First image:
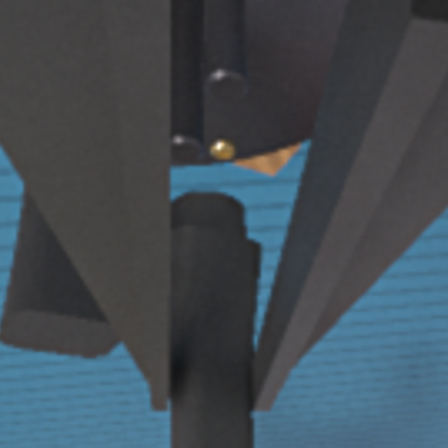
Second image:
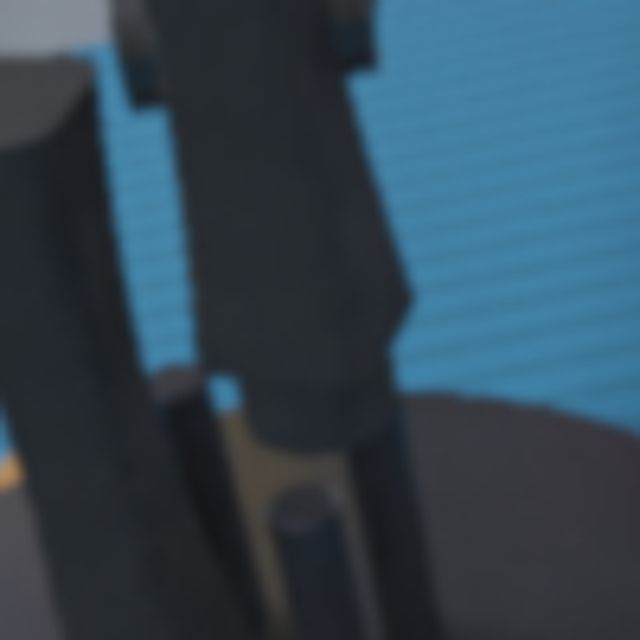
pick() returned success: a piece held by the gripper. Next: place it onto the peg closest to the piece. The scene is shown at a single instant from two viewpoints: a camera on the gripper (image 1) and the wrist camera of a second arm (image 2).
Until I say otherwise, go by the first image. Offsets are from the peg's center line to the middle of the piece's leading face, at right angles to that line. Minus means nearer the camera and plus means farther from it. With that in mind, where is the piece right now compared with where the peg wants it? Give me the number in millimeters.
+2 mm
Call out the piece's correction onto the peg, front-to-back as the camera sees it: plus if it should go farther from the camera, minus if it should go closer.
-2 mm
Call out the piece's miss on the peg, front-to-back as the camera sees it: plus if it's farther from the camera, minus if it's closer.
+2 mm
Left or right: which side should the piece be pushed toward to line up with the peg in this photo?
left
